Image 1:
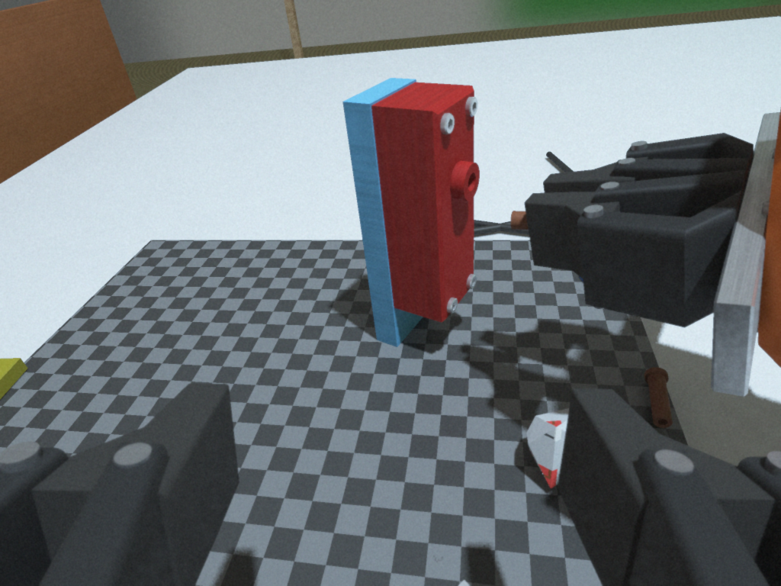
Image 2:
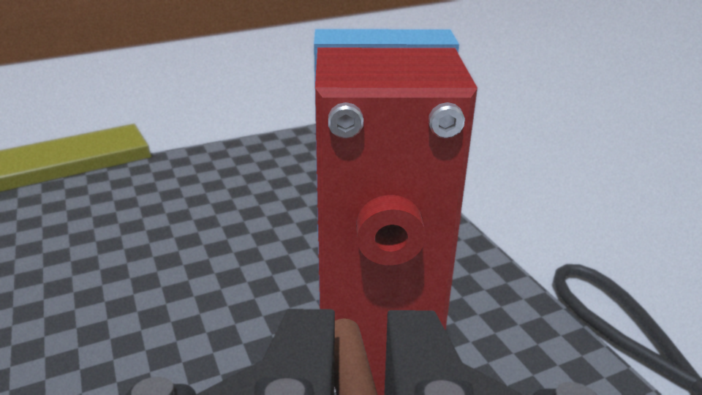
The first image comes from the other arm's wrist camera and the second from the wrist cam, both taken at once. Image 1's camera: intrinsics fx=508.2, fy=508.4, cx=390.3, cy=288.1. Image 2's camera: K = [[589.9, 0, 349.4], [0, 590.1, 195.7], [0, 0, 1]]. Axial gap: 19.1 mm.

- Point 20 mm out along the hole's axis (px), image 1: (527, 190)
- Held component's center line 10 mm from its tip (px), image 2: (351, 372)

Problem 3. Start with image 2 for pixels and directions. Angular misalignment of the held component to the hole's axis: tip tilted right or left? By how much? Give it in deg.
Left, 8°

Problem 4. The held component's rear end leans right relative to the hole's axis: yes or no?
Yes
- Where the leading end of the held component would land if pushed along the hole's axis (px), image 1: (460, 210)

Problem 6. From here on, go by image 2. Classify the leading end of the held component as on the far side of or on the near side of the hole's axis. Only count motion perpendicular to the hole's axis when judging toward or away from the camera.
Far side

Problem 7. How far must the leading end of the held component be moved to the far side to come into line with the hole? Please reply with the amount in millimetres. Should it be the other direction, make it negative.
-5.4
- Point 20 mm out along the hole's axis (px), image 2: (401, 308)
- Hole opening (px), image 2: (391, 238)
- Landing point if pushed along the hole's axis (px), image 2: (340, 264)
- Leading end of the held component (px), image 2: (342, 333)
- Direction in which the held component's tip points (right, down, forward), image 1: [-0.89, -0.07, 0.45]

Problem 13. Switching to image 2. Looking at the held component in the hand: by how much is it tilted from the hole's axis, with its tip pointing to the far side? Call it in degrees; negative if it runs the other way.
6
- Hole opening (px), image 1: (472, 181)
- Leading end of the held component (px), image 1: (512, 220)
